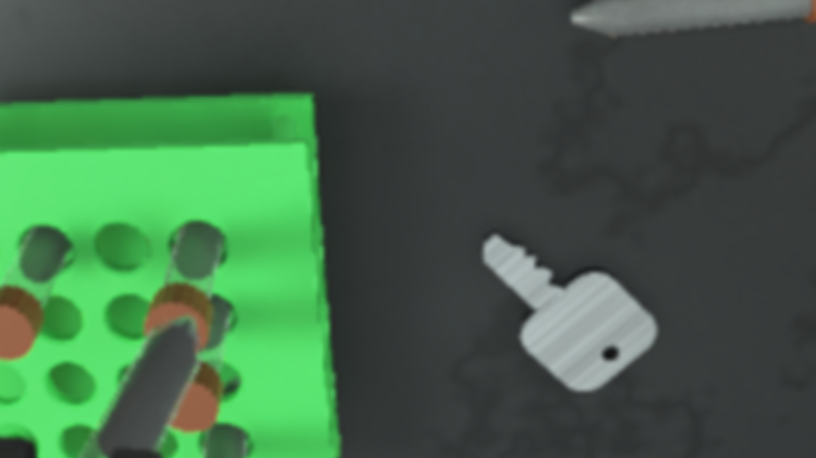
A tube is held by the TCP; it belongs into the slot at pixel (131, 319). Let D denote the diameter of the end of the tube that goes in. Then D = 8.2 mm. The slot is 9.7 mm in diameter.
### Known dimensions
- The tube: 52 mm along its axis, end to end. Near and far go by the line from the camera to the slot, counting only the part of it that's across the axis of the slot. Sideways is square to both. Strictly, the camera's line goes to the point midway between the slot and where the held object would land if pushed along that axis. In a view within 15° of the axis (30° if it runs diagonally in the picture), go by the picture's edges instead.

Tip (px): (188,321)
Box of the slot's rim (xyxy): [105, 295, 157, 342]
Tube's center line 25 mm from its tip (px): (133,427)
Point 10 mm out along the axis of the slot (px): (122,347)
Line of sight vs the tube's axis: 37°
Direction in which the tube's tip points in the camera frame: [0.00, -0.36, 0.93]
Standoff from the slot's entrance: 41 mm
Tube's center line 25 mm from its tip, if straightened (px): (164,421)

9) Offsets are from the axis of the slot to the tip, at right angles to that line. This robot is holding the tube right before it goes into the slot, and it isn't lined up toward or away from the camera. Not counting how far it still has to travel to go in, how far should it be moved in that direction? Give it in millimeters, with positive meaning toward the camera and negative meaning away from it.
-28 mm

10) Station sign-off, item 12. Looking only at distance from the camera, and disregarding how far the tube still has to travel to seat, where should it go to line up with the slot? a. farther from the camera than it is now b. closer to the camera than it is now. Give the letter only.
a

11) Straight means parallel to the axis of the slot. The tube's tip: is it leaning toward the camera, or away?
toward

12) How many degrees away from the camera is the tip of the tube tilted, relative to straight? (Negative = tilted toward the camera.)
-6°

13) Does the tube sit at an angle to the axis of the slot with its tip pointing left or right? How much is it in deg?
Right, 8°
